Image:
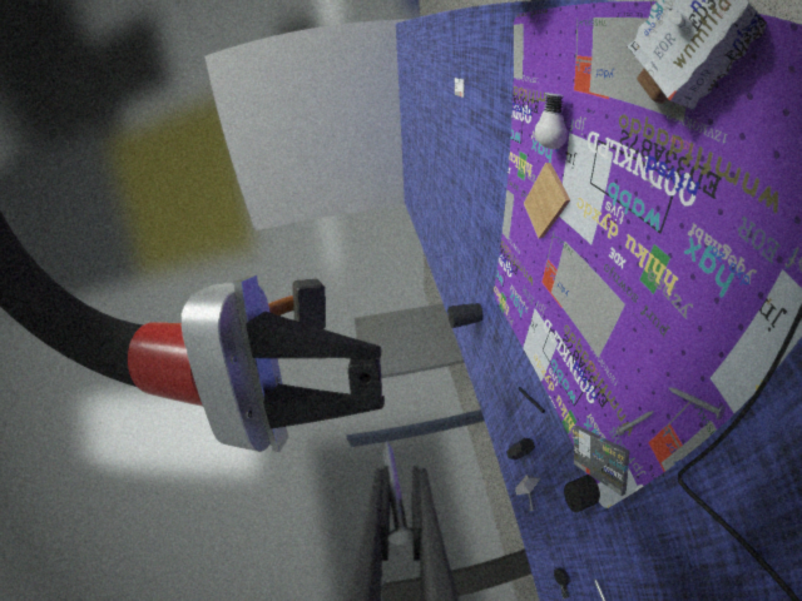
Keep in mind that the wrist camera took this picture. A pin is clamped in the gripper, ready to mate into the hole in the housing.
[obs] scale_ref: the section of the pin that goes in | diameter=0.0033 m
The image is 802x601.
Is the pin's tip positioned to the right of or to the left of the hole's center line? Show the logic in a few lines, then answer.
Tip at [386, 441], hole at [365, 378]
Gap along the axis ≈ 53.1 mm
Pushed straight in, it lands at [387, 370]
Its miss has a component of 21.3 px right
Scale that way ≈ 2.05 px/mm
Offset = 21.3 / 2.05 = 10.4 mm
Answer: Right
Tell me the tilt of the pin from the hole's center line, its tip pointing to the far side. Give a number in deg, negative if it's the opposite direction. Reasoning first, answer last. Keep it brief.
Tip at [386, 441]
30 mm back along its center line: [398, 510]
If it were straight, that would be at [386, 509]
The difference has a component of 0.5 px to the far side
At about 2.12 px/mm, that's 0.5 / 2.12 = 0.2 mm
Its rear end leans asin(0.2 / 30) = 0° that way
Answer: 0
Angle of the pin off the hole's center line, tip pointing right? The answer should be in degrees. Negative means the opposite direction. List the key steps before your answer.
Tip at [386, 441]
30 mm back along its center line: [398, 510]
If it were straight, that would be at [386, 509]
The difference has a component of 11.6 px right
At about 3.7 px/mm, that's 11.6 / 3.7 = 3.1 mm
Its rear end leans asin(3.1 / 30) = 6° that way, so its tip points left
Answer: -6
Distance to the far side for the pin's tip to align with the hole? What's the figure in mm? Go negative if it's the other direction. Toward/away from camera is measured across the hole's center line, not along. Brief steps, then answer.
Tip at [386, 441], hole at [365, 378]
Gap along the axis ≈ 53.1 mm
Pushed straight in, it lands at [387, 370]
Its miss has a component of 9.7 px to the near side
Scale that way ≈ 1.78 px/mm
Offset = 9.7 / 1.78 = 5.4 mm
Answer: 5.4
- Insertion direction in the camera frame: [-0.03, -0.27, 0.96]
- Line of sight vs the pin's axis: 42°
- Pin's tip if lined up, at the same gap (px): [355, 450]
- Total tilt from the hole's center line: 6°
